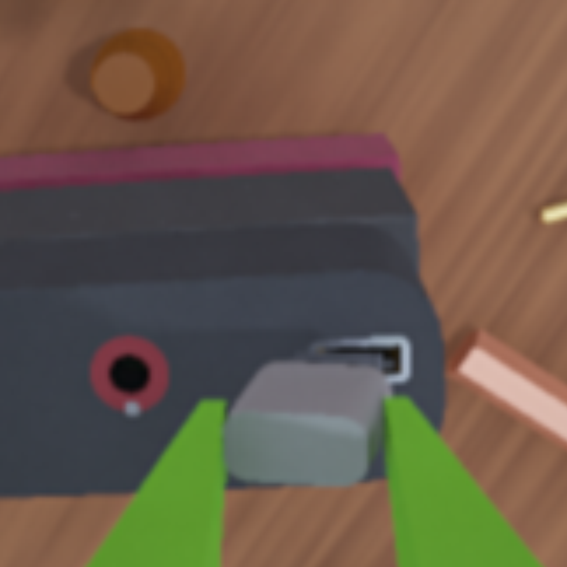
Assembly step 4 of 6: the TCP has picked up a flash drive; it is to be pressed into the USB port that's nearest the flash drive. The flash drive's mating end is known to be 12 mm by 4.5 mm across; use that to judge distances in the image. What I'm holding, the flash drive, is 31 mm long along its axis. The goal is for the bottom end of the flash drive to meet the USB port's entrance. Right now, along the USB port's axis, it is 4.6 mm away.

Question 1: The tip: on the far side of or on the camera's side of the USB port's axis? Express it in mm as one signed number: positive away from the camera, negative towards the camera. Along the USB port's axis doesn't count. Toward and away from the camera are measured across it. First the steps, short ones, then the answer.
Tip at (338,367), USB port at (359,361)
Gap along the axis ≈ 4.6 mm
Pushed straight in, it lands at (336,358)
Its miss has a component of 7.2 px towards the camera
Scale that way ≈ 6.7 px/mm
Offset = 7.2 / 6.7 = 1.1 mm
Final answer: -1.1
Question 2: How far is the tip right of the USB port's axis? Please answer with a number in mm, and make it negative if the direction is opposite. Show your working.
Tip at (338,367), USB port at (359,361)
Gap along the axis ≈ 4.6 mm
Pushed straight in, it lands at (336,358)
Its miss has a component of 21.9 px left
Scale that way ≈ 7.02 px/mm
Offset = 21.9 / 7.02 = 3.1 mm
Final answer: -3.1
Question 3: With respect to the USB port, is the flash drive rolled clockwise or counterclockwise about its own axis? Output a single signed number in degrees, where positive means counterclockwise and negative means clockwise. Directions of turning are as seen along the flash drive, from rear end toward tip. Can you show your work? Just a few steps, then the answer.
Across its tip, its midline runs from (295,365) to (381,369)
Matched to the USB port, that would run from (295,367) to (381,367)
So it's rolled about 2° clockwise
Final answer: -2
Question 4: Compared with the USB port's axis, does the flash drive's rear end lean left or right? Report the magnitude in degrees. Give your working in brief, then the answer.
Tip at (338,367)
30 mm back along its center line: (296,445)
If it were straight, that would be at (348,444)
The difference has a component of 52.0 px left
At about 8.6 px/mm, that's 52.0 / 8.6 = 6.0 mm
Its rear end leans asin(6.0 / 30) = 12° that way, so its tip points right
Final answer: Left, 12°
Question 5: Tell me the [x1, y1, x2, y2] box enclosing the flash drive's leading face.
[295, 350, 381, 385]
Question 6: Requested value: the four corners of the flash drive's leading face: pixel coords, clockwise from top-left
(295,350), (381,354), (380,385), (296,381)
